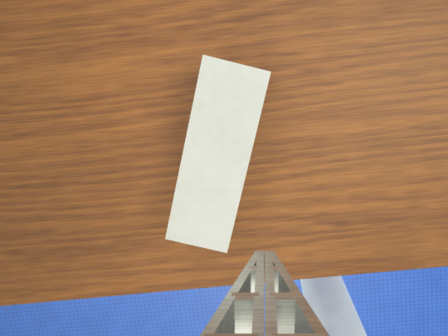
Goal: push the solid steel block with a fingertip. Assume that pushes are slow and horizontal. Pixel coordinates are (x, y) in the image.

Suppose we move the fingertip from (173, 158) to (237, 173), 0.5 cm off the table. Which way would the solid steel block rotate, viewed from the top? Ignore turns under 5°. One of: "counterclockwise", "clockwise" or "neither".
counterclockwise
